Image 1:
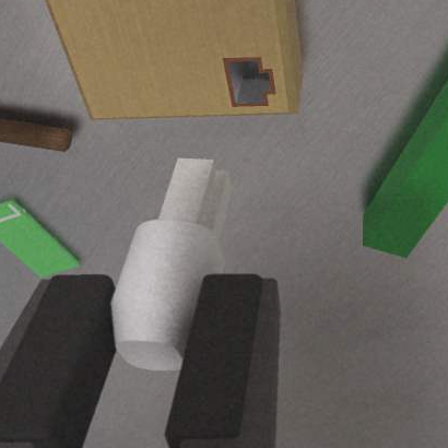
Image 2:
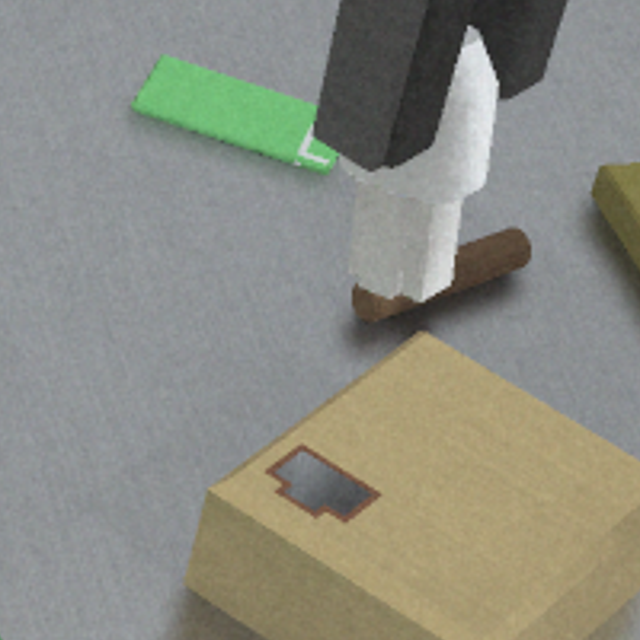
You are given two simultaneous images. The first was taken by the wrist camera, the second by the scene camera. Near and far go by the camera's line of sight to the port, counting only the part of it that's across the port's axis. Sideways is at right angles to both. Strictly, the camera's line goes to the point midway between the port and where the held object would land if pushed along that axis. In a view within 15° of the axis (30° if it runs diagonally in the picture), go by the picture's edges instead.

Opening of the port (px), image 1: (246, 82)
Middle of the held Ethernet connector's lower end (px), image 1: (201, 176)
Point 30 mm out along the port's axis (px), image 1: (224, 166)
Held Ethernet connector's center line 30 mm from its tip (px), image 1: (159, 328)
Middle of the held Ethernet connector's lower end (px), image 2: (399, 279)
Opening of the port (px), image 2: (323, 483)
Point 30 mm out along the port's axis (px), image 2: (373, 309)
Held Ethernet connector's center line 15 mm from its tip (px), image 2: (411, 173)
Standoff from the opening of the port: 33 mm
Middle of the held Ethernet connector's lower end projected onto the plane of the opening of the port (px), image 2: (342, 474)
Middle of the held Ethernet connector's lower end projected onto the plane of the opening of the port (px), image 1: (230, 80)

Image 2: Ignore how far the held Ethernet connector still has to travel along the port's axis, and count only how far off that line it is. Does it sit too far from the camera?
Yes.

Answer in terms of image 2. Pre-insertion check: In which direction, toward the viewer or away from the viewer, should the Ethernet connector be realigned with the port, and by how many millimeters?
Toward the viewer, 3 mm

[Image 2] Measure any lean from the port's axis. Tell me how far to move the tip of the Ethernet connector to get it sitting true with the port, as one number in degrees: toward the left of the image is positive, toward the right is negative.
8.6°

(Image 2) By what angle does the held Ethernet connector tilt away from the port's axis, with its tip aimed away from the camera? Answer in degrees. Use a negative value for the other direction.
-8.3

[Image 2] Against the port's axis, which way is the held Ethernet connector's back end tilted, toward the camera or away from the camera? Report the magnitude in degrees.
Away, 8.3°

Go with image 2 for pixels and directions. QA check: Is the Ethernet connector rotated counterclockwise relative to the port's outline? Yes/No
No

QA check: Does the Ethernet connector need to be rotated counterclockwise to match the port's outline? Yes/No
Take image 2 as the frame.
Yes

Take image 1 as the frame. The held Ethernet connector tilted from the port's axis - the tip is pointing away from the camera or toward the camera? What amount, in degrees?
Toward, 11.9°

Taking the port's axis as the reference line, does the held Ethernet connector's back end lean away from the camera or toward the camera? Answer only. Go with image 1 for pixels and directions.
Away

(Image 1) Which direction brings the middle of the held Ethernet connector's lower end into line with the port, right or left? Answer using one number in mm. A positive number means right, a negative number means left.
+4

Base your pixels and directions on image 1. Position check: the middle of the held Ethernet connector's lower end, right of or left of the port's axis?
Left
